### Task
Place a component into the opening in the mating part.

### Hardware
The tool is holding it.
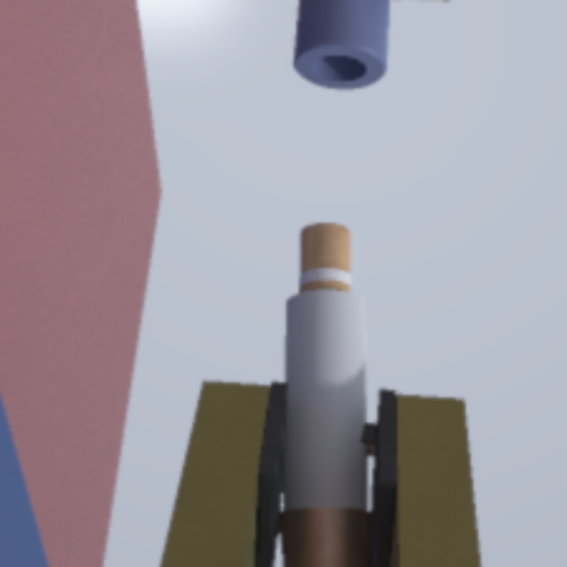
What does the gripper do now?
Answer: Tilt the component's tail end 4° left, pivoting on its leading end. Move the component 2.6 mm toward the camera. Then push it straight in.
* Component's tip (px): (325, 231)
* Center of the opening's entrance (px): (339, 68)
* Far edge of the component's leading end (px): (324, 240)
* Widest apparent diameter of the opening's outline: 54 px
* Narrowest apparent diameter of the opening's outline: 26 px
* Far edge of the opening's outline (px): (338, 81)
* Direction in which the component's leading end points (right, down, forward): [-0.01, -0.85, 0.52]
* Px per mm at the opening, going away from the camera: 3.6
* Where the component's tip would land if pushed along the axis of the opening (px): (335, 77)
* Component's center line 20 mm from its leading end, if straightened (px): (313, 389)
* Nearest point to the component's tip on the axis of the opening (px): (329, 224)
